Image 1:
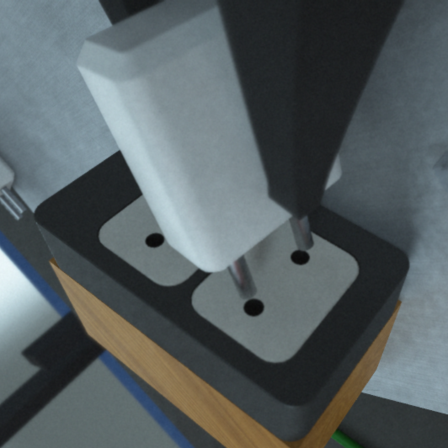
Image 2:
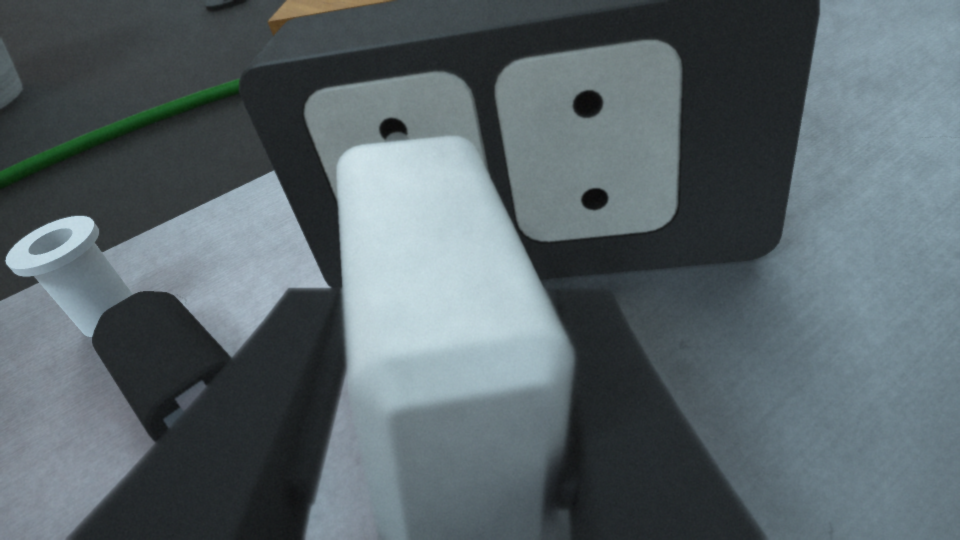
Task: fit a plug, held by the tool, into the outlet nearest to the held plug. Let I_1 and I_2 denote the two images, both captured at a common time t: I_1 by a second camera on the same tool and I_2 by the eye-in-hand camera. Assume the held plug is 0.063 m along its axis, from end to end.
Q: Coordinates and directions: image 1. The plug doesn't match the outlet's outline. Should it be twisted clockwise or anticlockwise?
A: anticlockwise
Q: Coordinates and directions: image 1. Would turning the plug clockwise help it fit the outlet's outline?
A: No.
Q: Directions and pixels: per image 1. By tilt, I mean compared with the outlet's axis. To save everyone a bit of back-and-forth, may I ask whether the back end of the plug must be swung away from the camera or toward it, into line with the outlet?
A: Toward
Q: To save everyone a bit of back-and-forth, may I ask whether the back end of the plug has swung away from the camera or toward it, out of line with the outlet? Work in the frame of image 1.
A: Away
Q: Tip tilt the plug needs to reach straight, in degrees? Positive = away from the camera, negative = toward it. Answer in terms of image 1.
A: +8°
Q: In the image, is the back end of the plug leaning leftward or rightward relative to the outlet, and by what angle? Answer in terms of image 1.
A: Leftward, 14°
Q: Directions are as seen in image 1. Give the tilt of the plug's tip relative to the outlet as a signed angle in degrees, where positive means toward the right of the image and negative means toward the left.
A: +14°
